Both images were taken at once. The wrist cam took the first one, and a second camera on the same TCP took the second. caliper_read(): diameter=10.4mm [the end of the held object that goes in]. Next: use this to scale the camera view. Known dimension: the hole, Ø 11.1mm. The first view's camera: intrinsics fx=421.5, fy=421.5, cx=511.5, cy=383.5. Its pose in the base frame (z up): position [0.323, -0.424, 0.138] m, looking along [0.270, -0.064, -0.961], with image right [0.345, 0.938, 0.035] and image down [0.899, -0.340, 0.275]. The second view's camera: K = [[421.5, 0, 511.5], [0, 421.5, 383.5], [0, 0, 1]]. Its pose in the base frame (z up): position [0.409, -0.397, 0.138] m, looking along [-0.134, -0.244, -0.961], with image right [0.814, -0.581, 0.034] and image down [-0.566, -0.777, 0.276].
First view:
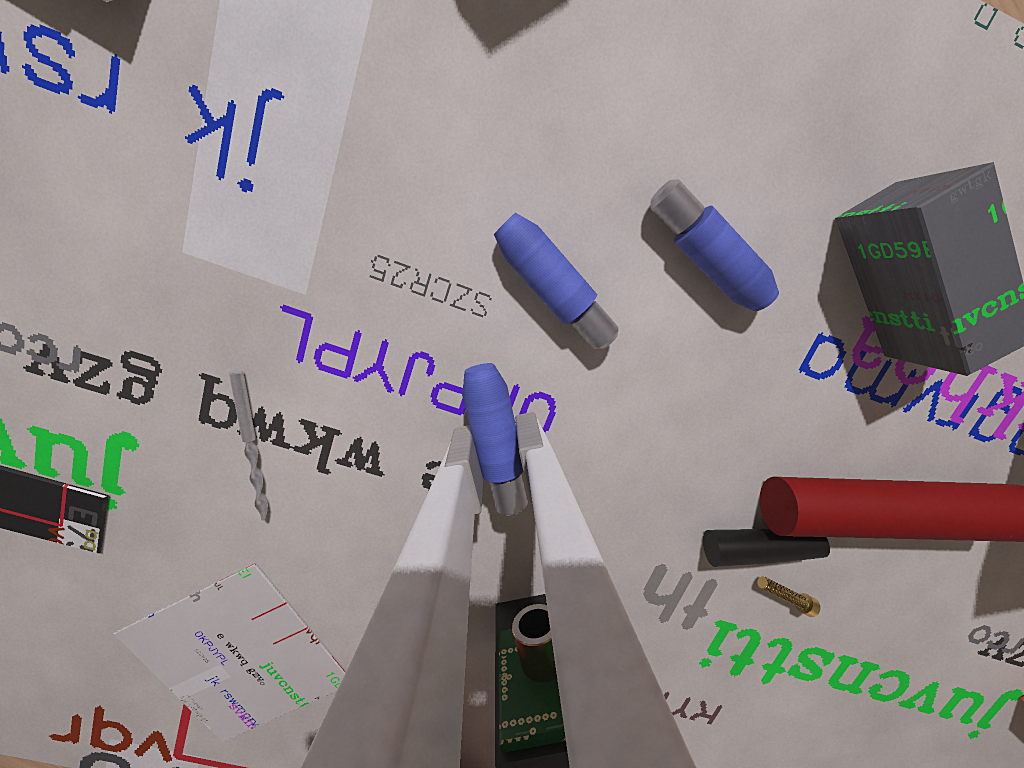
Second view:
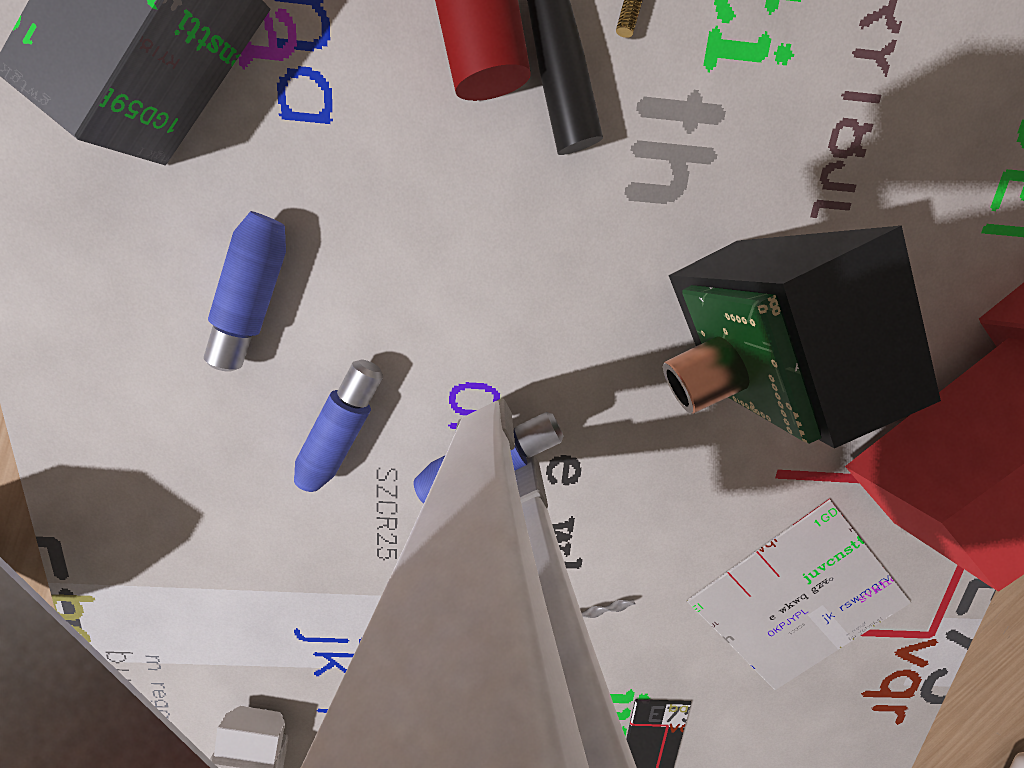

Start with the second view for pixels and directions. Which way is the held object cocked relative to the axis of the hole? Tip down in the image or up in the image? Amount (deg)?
0 degrees
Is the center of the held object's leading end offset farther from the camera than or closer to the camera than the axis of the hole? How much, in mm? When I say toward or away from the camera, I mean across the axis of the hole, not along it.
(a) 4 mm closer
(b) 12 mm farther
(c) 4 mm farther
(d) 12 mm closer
b
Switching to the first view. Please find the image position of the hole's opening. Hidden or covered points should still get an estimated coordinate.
(535, 623)
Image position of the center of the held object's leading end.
(512, 509)
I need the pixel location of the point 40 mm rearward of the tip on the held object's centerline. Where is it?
(485, 393)
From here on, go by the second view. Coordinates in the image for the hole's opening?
(677, 388)
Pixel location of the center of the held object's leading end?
(558, 424)
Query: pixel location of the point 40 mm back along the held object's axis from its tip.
(443, 480)
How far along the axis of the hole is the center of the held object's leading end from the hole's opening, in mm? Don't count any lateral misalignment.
33 mm
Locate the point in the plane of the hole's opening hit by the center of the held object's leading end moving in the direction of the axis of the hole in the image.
(659, 375)
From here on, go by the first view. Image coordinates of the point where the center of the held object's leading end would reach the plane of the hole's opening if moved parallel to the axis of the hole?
(532, 592)
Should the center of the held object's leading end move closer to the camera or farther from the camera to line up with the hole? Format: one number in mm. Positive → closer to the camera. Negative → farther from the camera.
13
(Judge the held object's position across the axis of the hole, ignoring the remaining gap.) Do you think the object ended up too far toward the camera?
No
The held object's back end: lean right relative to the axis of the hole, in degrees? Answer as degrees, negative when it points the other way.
0
